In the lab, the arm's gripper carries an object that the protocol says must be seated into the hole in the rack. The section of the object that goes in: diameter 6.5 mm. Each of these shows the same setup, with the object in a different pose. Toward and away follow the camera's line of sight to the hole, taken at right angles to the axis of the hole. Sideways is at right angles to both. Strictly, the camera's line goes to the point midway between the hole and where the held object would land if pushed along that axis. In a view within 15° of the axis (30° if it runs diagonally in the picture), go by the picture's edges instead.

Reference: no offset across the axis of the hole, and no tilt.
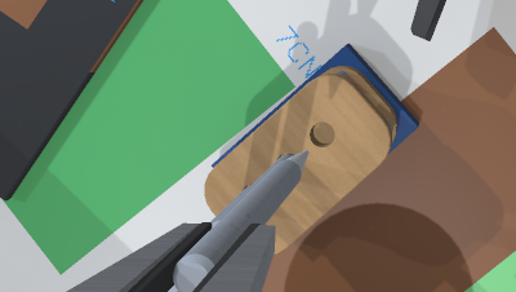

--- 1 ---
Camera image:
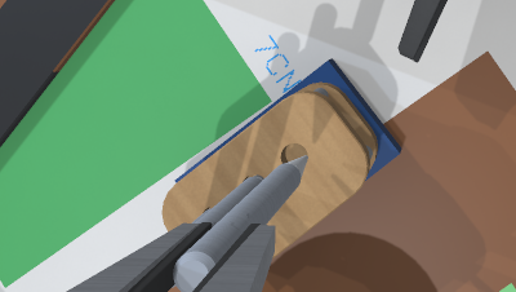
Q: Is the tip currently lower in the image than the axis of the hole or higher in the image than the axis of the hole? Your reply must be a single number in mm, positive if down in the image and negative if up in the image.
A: -1

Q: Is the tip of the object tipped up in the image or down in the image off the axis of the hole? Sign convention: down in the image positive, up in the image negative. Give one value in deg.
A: 0

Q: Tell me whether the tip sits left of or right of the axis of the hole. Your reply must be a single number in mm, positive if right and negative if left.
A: 5

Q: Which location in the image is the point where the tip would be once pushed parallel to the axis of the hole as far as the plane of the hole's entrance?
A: (310, 152)

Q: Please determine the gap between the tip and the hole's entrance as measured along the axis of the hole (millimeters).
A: 6

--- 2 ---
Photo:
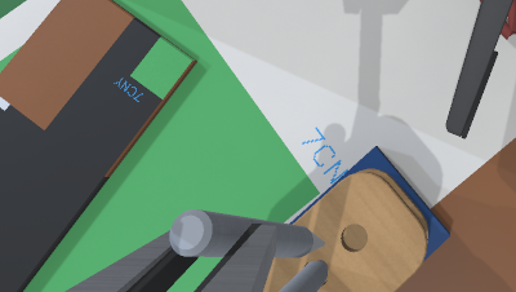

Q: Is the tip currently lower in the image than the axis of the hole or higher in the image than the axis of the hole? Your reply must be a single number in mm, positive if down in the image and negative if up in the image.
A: -1

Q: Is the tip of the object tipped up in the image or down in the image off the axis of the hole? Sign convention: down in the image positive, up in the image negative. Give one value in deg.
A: 10

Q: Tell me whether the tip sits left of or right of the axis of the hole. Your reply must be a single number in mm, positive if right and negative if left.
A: -6

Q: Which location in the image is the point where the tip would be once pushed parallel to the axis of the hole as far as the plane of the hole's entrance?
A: (332, 235)

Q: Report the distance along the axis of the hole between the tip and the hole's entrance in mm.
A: Unclear when looking along the axis: roughly 9 to 31 mm. A look from the side would settle it.

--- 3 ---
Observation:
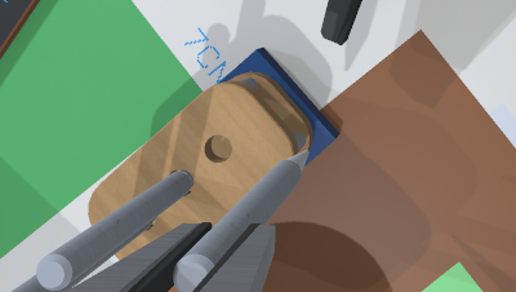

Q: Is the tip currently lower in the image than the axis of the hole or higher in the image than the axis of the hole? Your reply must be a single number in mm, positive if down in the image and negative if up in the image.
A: 0

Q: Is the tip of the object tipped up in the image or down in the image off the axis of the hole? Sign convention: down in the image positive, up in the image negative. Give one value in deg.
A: 0

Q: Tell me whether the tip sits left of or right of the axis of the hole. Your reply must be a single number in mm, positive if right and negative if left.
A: 25

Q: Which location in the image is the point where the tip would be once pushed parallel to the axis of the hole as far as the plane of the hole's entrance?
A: (308, 150)

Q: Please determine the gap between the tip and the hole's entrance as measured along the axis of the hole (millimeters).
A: 2

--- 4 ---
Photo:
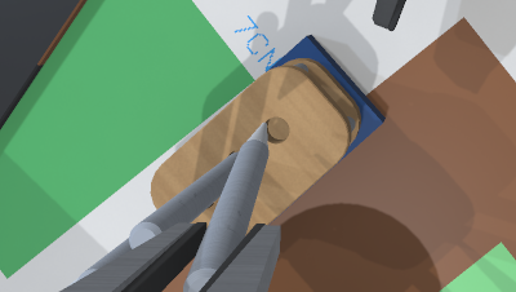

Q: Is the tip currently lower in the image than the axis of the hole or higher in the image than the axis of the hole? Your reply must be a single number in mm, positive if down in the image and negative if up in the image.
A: -4

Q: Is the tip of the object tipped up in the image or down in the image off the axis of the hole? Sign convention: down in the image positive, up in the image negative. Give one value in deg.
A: -7

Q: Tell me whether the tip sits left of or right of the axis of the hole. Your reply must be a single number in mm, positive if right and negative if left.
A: 0

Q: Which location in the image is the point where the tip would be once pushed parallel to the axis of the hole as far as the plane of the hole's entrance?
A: (274, 117)

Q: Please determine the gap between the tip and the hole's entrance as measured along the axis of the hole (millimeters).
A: 11

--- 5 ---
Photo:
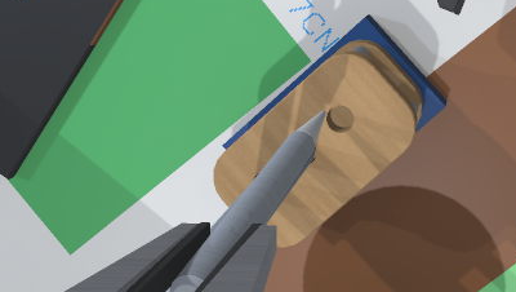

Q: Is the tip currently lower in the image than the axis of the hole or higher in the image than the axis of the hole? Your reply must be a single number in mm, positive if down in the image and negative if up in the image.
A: -3

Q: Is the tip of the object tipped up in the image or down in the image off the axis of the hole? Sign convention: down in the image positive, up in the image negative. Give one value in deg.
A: -6

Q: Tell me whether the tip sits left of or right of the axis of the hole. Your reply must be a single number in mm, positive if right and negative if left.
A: -4

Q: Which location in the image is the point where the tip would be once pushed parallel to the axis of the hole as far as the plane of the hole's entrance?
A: (326, 108)

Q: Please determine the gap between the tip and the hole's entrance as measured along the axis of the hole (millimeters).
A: 4

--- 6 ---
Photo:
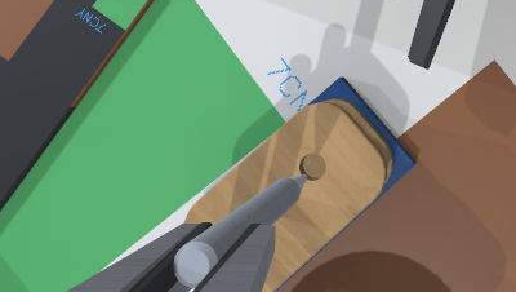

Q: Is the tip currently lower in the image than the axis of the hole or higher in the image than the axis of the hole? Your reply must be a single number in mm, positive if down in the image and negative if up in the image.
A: 1

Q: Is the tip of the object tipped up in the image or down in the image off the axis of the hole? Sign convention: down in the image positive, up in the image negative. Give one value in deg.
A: -1

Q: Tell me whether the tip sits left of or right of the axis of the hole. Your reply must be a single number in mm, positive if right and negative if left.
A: 0

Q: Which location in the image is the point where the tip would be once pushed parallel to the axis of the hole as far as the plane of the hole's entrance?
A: (312, 171)

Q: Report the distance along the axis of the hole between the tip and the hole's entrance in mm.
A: Unclear when looking along the axis: roughly 3 to 24 mm. A look from the side would settle it.

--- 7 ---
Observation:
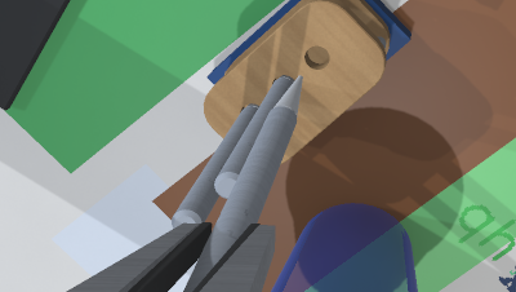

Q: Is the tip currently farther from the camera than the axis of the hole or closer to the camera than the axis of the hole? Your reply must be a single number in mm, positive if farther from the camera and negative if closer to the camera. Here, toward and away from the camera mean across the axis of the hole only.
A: -4

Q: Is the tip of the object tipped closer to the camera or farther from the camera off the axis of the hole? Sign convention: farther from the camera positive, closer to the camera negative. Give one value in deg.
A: -6

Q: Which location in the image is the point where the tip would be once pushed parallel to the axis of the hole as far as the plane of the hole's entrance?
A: (317, 44)

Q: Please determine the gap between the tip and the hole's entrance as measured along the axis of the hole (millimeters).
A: 27
